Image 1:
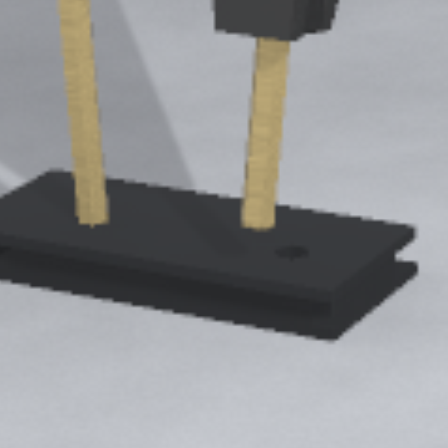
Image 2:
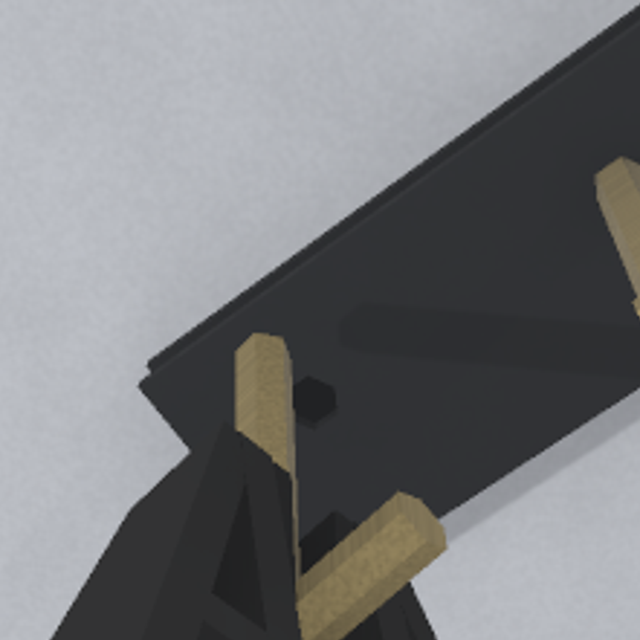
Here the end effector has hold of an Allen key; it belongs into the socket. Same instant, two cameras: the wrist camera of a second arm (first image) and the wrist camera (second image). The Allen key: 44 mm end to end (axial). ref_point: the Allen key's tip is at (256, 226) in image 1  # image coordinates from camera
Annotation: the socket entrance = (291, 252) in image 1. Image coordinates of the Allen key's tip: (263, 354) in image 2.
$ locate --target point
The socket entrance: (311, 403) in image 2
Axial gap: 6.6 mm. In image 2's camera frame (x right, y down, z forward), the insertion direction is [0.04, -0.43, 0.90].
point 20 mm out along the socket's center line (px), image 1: (285, 119)
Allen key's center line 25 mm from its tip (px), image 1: (272, 48)
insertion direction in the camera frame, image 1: [0.01, 0.90, 0.44]
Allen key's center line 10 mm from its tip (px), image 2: (264, 413)
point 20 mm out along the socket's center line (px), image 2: (299, 486)
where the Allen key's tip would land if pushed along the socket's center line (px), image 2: (268, 331)
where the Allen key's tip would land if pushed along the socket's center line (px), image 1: (259, 269)
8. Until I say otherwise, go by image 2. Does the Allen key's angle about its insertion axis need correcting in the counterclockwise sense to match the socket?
No.
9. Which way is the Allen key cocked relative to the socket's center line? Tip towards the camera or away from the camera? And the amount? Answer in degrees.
towards, 9°
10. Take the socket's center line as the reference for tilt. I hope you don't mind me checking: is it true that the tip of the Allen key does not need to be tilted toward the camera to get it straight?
Yes
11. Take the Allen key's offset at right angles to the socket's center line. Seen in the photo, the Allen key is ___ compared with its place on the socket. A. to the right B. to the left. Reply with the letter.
B
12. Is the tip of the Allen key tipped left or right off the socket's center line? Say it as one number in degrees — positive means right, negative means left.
-6
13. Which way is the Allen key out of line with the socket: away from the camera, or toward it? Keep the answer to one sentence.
It is out of line toward the camera.
